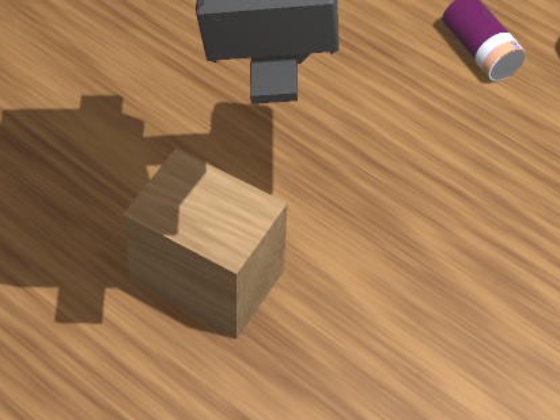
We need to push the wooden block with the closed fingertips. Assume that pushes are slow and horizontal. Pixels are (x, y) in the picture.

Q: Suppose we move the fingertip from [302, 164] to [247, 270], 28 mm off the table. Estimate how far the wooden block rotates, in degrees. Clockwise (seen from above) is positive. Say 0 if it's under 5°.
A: 60
